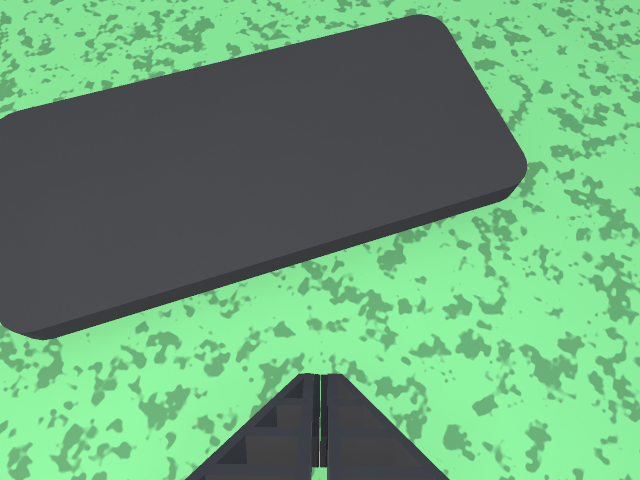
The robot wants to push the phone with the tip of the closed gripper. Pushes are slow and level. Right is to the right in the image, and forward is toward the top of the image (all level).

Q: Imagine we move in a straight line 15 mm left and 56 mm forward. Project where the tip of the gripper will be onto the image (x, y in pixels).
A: (271, 198)

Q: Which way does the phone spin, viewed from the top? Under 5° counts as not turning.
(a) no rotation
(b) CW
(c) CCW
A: a

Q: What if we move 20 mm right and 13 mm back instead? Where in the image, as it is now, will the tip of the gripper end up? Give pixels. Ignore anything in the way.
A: (401, 439)
